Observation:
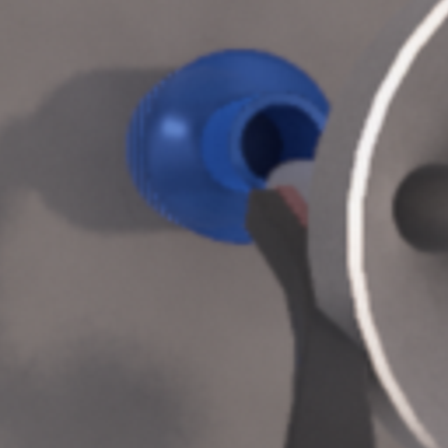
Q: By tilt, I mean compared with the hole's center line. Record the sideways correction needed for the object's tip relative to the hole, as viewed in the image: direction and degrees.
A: Right, 7°
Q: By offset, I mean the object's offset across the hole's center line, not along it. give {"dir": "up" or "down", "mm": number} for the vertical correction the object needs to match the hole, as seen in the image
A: {"dir": "up", "mm": 8.0}
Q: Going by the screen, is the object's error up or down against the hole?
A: The error is down on the screen.
